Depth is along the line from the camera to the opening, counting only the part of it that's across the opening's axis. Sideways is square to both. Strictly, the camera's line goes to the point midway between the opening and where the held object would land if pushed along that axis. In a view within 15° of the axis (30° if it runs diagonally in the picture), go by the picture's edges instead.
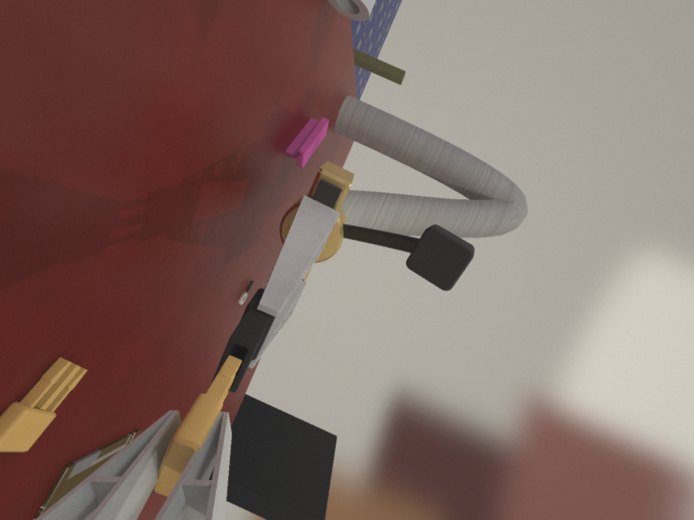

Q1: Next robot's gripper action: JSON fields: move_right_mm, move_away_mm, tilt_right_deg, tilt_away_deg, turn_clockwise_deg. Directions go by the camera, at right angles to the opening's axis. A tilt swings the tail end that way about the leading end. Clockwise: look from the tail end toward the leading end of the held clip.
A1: {"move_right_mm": -0.2, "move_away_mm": -0.3, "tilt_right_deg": 0, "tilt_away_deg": 0, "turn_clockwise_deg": 0}

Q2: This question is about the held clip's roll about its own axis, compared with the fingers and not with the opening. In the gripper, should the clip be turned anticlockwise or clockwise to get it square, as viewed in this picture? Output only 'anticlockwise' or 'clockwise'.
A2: anticlockwise

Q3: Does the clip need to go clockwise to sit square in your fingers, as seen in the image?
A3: No

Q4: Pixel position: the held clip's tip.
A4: (228, 375)

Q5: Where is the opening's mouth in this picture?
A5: (232, 366)

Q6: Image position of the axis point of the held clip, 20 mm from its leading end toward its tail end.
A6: (205, 414)

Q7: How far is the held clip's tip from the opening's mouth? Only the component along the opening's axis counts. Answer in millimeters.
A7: 5.2 mm

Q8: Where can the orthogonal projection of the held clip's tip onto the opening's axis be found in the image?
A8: (227, 374)
